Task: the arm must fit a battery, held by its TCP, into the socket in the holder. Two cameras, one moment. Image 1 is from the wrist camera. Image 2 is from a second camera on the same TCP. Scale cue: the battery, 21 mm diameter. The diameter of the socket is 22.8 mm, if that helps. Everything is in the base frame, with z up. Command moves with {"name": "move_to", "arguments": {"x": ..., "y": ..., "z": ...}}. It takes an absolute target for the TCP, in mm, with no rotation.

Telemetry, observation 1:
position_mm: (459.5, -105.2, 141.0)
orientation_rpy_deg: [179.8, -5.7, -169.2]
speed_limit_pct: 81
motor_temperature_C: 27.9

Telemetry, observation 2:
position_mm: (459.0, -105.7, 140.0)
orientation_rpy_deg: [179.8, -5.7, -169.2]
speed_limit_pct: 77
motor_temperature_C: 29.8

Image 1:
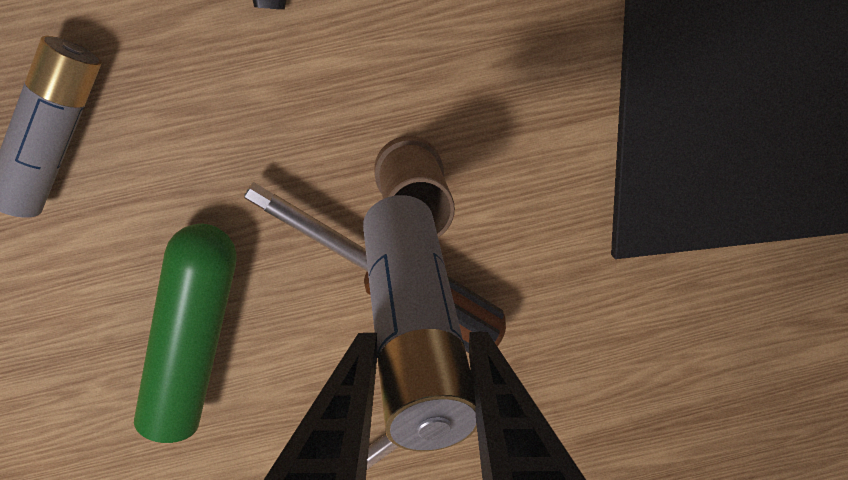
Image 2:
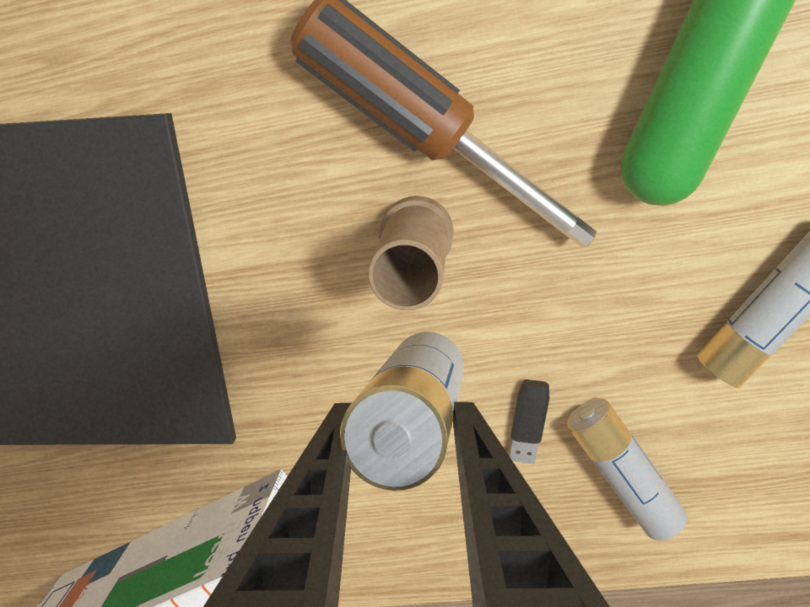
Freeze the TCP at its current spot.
{"name": "move_to", "arguments": {"x": 459.0, "y": -105.7, "z": 140.0}}
